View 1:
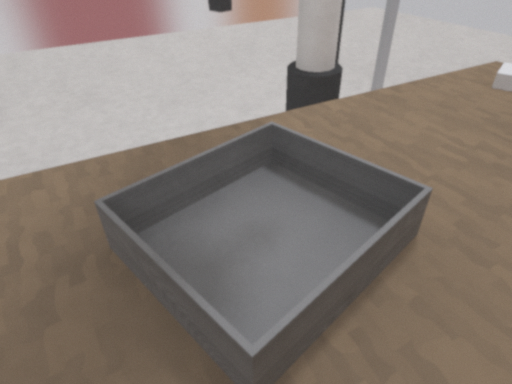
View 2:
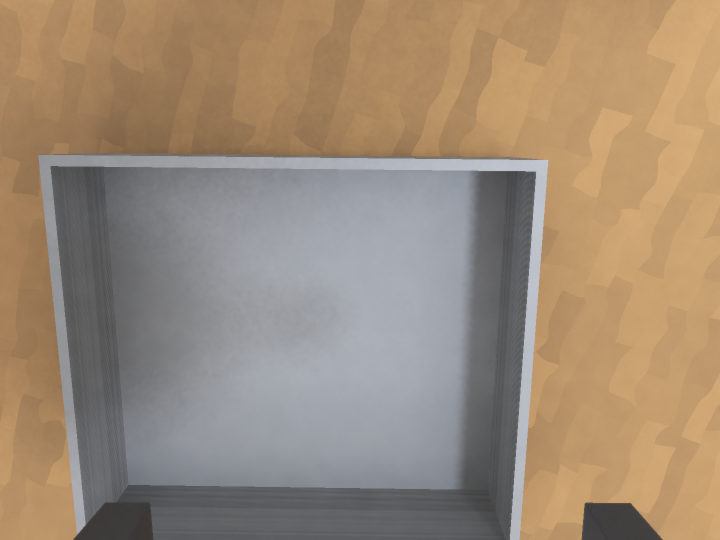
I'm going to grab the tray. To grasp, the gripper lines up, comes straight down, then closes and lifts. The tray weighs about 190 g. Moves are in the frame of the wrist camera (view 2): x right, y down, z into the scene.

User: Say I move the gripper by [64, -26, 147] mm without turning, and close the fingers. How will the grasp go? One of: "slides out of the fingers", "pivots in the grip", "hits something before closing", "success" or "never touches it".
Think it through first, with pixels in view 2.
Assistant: Open fingertips: [421, 318] and [603, 317]
Their height above the table: 17 mm
Way in: clear.
The fingers overlap it by 29 mm from their tips.
Width at the pads: 3 mm
Once gripped, the pads press on it head-on.
Weight: about 190 g
Center of mass: [303, 344], 91 mm horizontally from the middle of where it's gripped
The pads can hold that.
Answer: success

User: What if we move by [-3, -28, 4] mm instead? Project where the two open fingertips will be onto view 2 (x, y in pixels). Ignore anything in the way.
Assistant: [142, 370] and [558, 369]

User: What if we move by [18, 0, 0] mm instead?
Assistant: [249, 526] and [682, 526]

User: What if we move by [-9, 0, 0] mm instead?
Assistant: [104, 525] and [534, 525]

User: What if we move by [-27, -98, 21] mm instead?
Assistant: [63, 31] and [421, 29]

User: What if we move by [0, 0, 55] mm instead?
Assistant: [222, 438] and [506, 438]

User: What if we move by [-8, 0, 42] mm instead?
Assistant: [179, 454] and [488, 453]
